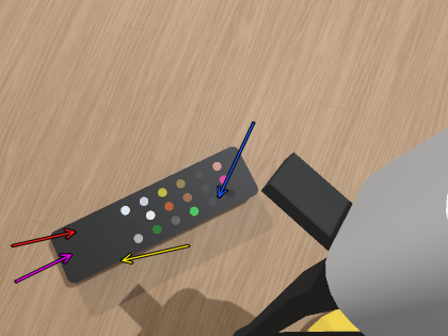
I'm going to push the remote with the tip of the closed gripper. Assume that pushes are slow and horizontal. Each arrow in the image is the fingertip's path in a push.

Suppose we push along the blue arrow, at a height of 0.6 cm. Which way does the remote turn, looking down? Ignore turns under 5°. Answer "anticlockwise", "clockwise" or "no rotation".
clockwise
